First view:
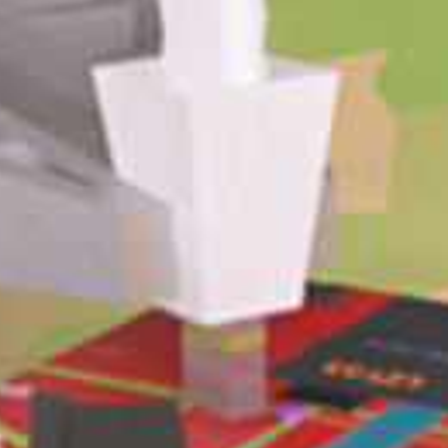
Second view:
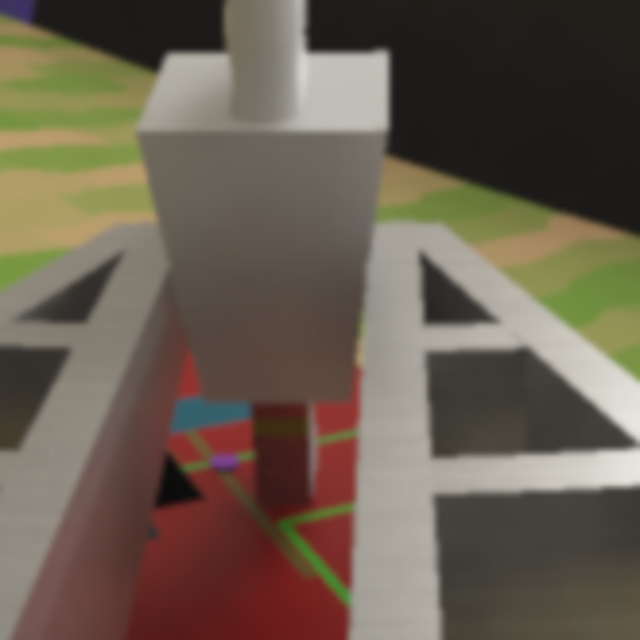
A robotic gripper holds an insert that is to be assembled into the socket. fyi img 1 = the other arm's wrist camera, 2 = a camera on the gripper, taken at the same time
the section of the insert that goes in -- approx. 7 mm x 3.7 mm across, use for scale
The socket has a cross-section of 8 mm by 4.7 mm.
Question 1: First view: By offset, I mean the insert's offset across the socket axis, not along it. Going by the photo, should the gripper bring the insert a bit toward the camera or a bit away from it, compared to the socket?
A bit away from the camera, 4.2 mm.

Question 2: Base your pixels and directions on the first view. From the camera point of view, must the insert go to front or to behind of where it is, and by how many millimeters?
To behind, 4.2 mm

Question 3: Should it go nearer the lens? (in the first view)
No

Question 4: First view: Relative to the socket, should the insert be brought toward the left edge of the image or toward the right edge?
It should be brought toward the right edge.

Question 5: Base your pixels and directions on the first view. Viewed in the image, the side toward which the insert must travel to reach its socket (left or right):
Right

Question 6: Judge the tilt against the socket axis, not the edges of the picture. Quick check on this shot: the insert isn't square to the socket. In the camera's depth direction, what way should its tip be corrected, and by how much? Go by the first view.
Away from the camera, 2°
